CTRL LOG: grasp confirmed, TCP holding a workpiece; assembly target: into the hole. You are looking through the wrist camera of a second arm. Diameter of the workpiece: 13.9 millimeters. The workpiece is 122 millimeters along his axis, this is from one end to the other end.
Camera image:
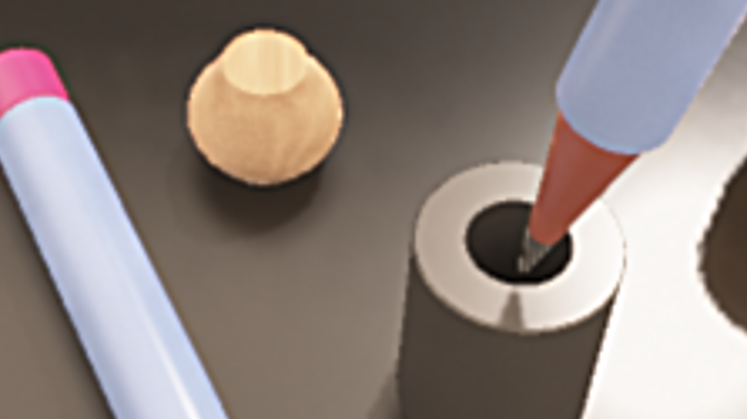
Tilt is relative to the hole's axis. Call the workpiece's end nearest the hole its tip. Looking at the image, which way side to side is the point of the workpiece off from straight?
Left

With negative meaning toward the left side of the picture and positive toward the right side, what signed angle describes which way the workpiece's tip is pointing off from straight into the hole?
-11°

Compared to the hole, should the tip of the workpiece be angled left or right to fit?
Right.

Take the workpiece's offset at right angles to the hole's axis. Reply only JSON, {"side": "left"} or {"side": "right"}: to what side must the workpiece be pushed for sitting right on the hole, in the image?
{"side": "left"}

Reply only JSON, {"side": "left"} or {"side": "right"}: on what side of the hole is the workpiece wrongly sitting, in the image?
{"side": "right"}

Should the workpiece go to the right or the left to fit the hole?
It should go to the left.

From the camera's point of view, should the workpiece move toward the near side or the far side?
Toward the far side.

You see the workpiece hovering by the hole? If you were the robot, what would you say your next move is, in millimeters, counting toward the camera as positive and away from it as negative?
-6.1 mm

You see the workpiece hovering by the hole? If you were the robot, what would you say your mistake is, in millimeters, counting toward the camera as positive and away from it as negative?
+6.1 mm
